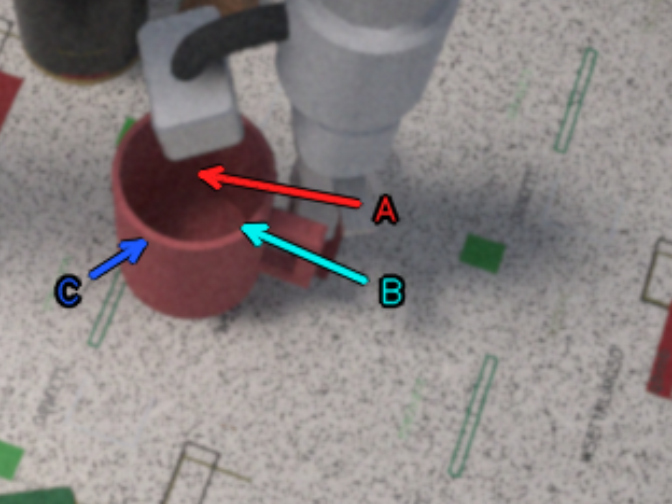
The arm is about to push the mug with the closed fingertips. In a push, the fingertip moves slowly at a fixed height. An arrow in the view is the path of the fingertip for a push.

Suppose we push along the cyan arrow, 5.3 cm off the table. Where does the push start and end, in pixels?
From (364, 280) to (245, 228)

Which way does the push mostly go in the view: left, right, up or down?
left

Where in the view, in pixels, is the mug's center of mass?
(203, 226)

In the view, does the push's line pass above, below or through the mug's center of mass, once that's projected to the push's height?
Through it

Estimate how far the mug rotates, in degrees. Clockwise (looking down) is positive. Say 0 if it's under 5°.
0
